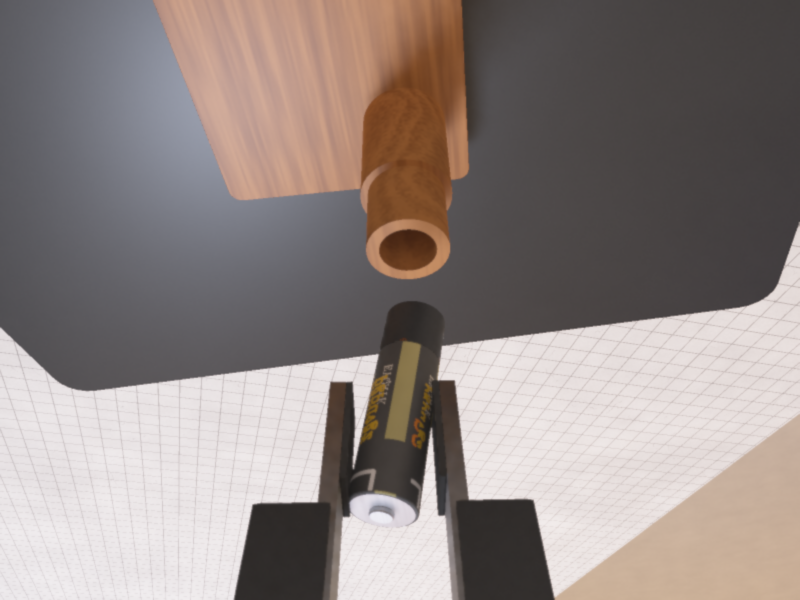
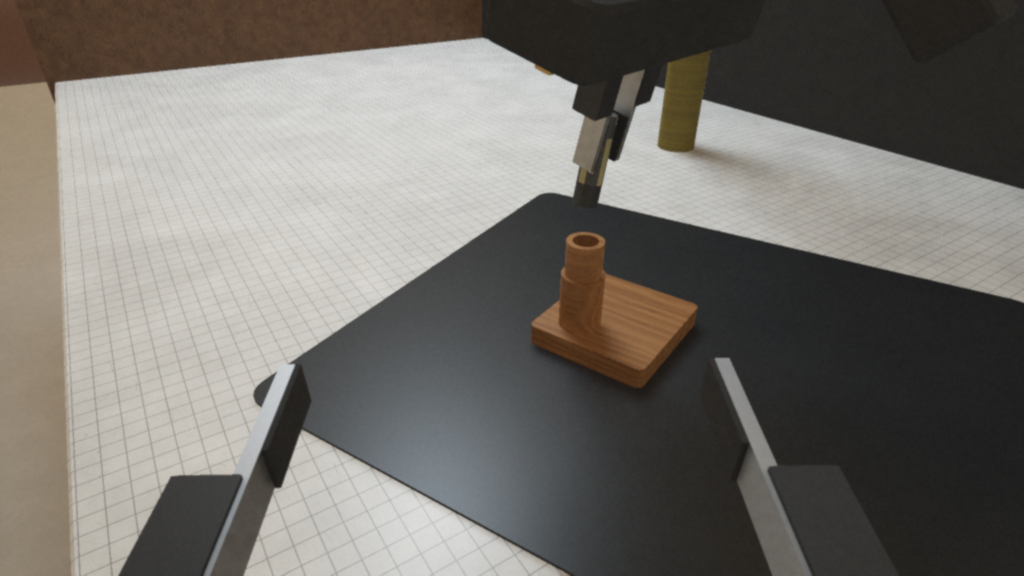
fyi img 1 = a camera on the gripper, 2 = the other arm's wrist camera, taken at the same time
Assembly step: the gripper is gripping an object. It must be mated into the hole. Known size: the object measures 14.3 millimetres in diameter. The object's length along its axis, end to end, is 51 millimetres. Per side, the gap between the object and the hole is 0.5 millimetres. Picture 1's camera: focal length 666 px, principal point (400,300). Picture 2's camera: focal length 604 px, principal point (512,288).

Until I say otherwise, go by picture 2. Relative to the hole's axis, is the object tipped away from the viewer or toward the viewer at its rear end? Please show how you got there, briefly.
If it were straight, the object would be seen about 67° from end-on
It's seen about 72° from end-on
Its rear end leans 72 - 67 = 5° away from the viewer, so its tip points toward the viewer
=> away

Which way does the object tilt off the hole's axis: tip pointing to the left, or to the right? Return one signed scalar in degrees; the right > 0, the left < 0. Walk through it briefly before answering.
Tip at (584,204)
10 mm back along its center line: (588,187)
If it were straight, that would be at (585,187)
The difference has a component of 2.6 px to the right
At about 1.85 px/mm, that's 2.6 / 1.85 = 1.4 mm
Its rear end leans asin(1.4 / 10) = 8° that way, so its tip points to the left
=> -8

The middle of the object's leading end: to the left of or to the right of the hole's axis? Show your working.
Tip at (584,204), hole at (585,240)
Gap along the axis ≈ 22.3 mm
Pushed straight in, it lands at (581,240)
Its miss has a component of 3.8 px to the left
Scale that way ≈ 1.76 px/mm
Offset = 3.8 / 1.76 = 2.2 mm
=> left
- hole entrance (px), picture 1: (408,250)
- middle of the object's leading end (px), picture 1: (415,320)
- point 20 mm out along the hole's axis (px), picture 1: (409,308)
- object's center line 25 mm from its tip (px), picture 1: (401,404)
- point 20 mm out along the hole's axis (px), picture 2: (588,208)
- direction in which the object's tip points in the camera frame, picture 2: [-0.15, 0.88, 0.45]
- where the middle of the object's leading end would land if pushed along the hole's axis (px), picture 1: (413,254)

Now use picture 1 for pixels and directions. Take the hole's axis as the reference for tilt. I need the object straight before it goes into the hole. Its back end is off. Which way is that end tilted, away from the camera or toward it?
Toward the camera.

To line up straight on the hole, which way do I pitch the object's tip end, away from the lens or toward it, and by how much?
Toward the lens, 4°
